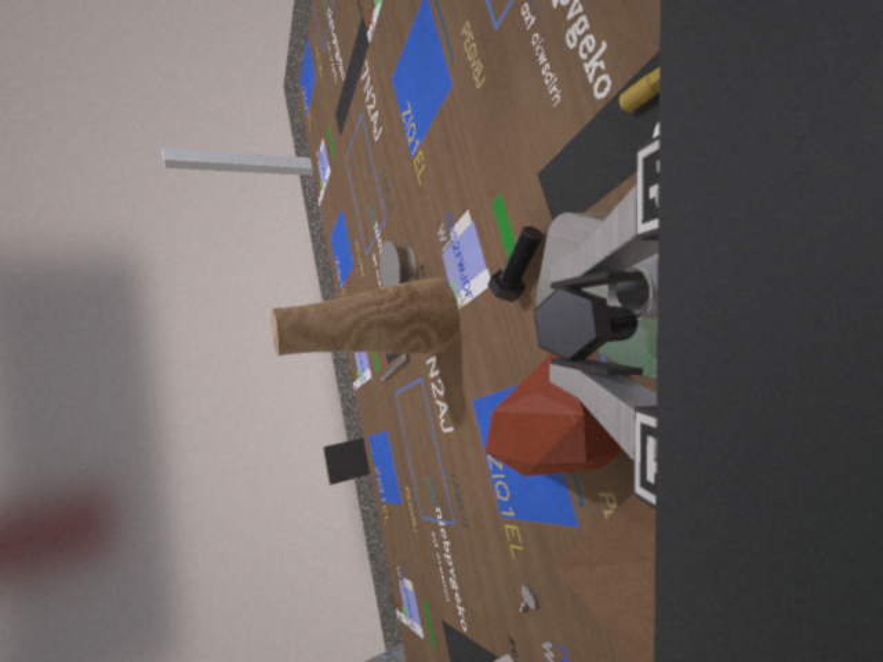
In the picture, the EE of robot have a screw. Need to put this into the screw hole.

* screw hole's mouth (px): (627, 292)
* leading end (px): (621, 323)
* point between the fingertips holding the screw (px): (564, 323)
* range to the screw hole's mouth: 16.3 cm
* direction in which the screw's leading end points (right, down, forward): [0.67, -0.01, 0.74]
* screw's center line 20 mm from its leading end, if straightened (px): (577, 329)
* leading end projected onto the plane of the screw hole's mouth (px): (628, 322)

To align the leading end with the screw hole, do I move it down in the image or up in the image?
up

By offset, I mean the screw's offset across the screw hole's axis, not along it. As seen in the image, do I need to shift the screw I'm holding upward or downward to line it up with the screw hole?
upward

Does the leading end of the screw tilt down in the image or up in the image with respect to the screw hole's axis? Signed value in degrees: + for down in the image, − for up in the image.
+4

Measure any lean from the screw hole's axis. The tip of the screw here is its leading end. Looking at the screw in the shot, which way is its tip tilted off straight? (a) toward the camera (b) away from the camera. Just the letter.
b

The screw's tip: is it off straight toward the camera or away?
Away, by 21°.
